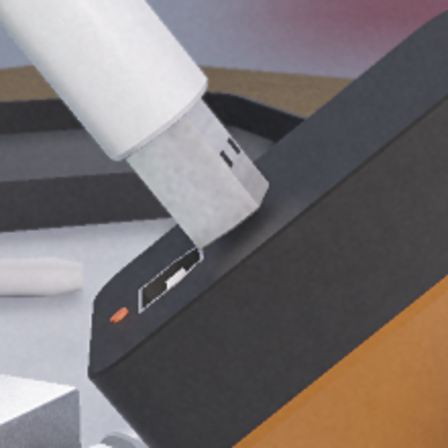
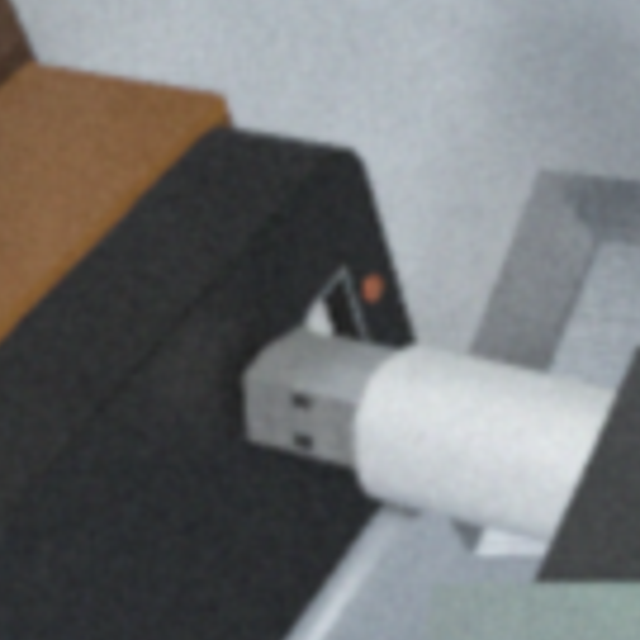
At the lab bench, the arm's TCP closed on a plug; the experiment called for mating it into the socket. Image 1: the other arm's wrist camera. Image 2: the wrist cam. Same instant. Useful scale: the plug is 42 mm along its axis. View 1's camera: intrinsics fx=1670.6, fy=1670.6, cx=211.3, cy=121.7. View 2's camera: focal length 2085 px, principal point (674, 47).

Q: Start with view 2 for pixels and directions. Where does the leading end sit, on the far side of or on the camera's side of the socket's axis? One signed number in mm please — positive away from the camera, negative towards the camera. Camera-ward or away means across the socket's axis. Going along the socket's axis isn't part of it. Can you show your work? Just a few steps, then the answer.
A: View 2: leading end at (272, 388), socket at (330, 337)
View 1: leading end at (237, 216), socket at (170, 276)
Let g be the gap along the axis, d the offset away from view 2's camera, and s the offset downward in view 2
s ≈ 5.2 mm
In view 2 it looks -3.6 mm out along the axis: 0.84 g + 0.54 d - 0.01 s = -3.6
In view 1 it looks 8.9 mm across the axis (right is positive): -0.54 d + 0.84 s = 8.9
Solving: g = 1.2 mm, d = -8.4 mm
Final answer: -8.4

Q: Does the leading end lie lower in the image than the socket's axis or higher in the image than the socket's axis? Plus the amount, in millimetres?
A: lower, 5.2 mm

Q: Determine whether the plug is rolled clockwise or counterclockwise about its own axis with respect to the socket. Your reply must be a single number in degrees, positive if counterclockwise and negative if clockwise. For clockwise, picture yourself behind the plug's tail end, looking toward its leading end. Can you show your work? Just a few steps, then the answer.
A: Across its leading end, its midline runs from (269, 343) to (274, 433)
Matched to the socket, that would run from (259, 352) to (284, 423)
So it's rolled about 19° clockwise
Final answer: -19
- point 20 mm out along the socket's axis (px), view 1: (42, 125)
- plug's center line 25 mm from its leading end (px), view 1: (78, 19)
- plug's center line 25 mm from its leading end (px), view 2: (535, 454)
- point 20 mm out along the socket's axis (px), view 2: (532, 381)
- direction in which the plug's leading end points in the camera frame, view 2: [-0.89, -0.13, 0.44]
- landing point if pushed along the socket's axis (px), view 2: (261, 386)
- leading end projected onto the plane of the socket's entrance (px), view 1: (244, 224)
